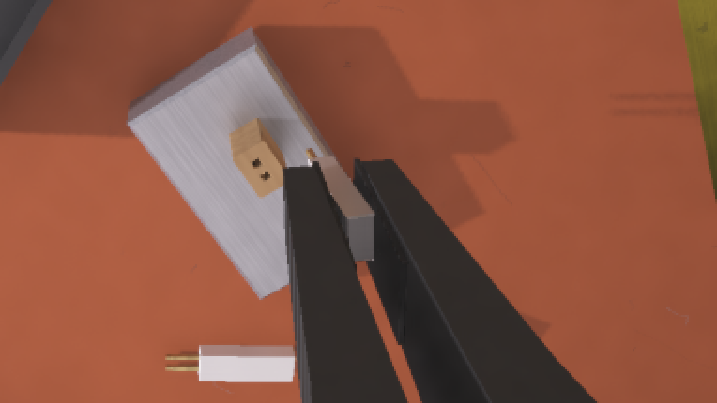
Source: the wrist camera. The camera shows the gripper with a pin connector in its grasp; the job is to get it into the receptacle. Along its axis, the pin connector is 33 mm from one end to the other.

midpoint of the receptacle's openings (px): (261, 170)
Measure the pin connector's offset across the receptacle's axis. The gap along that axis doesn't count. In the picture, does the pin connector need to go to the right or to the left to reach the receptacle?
It needs to go to the left.
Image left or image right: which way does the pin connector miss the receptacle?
Image right
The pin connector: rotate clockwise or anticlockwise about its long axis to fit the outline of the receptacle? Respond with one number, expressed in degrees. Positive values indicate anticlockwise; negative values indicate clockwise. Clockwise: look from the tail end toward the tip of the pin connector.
29
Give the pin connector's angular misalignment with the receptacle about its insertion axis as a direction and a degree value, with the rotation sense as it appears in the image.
clockwise 29 deg
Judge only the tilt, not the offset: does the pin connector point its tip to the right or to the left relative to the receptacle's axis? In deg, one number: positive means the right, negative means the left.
-6
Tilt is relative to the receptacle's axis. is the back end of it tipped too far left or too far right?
right
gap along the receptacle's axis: 0.78 cm
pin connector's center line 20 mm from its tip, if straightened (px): (327, 211)
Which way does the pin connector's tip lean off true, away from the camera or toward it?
Away
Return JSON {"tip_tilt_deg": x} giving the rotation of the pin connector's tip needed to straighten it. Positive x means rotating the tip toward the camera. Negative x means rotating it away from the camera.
{"tip_tilt_deg": 3}
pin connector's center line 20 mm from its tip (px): (337, 203)
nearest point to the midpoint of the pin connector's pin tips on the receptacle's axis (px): (265, 188)
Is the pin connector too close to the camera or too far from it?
Too close
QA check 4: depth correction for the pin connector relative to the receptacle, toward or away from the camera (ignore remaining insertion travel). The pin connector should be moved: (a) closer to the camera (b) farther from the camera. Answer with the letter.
b
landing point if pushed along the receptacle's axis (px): (303, 142)
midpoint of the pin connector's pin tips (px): (309, 159)
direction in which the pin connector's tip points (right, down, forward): [-0.13, -0.33, 0.93]
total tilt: 7°
